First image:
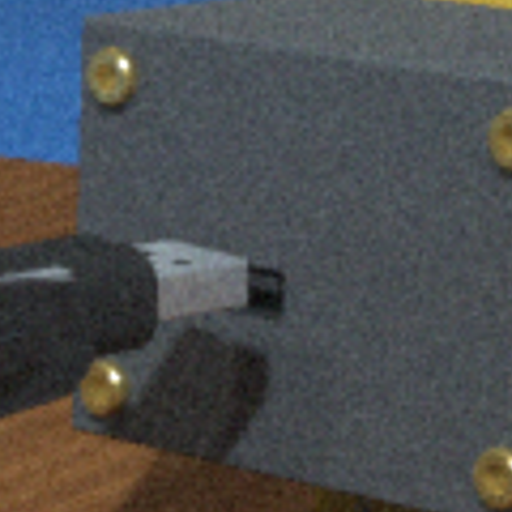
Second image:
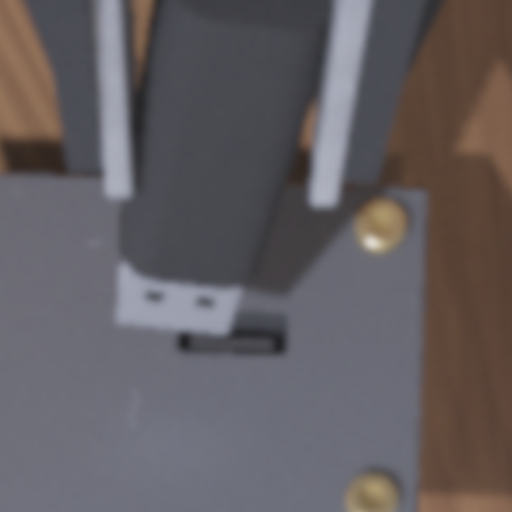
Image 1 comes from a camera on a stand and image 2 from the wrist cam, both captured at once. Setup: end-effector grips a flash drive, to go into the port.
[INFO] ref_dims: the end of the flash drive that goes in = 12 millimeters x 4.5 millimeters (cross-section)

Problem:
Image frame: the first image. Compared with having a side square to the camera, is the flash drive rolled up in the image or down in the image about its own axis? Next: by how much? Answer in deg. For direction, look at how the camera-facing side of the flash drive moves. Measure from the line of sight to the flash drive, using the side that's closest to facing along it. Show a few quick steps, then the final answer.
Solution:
Across its tip, its midline runs from (209, 249) to (209, 294)
Square to the camera, that would run from (204, 249) to (213, 294)
So it's rolled about 17° down in the image
Answer: 17° down

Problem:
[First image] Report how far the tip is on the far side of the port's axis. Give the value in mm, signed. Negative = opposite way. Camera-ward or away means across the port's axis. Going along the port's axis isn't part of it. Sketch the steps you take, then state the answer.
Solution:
The first image: tip at (209, 271), port at (235, 288)
The second image: tip at (173, 310), port at (232, 332)
Let g be the gap along the axis, d the offset away from the first image's camera, and s the offset downward in the first image
s ≈ -2.1 mm
In the first image it looks 2.2 mm out along the axis: 0.66 g + 0.75 d = 2.2
In the second image it looks -6.4 mm across the axis (right is positive): 0.95 d - 0.31 s = -6.4
Solving: g = 11.8 mm, d = -7.4 mm
Answer: -7.4

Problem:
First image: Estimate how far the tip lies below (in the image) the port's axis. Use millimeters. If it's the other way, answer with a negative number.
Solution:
-2.1

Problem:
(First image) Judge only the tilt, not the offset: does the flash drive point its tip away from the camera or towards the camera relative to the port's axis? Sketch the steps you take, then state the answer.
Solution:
If it were straight, the flash drive would be seen about 42° from end-on
It's seen about 50° from end-on
Its tail end leans 50 - 42 = 8° away from the camera, so its tip points towards the camera
Answer: towards
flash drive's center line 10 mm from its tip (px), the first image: (129, 286)
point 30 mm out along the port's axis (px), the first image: (29, 327)
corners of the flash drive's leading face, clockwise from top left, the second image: (118, 284), (229, 297), (227, 336), (116, 323)
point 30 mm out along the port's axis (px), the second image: (243, 166)
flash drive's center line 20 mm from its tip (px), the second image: (202, 188)
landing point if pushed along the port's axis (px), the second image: (174, 364)
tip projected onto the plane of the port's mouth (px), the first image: (286, 257)

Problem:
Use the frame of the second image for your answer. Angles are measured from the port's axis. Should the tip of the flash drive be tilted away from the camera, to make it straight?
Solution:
Yes

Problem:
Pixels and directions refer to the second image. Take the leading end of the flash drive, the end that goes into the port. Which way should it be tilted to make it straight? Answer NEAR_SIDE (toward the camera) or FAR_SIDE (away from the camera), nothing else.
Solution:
FAR_SIDE
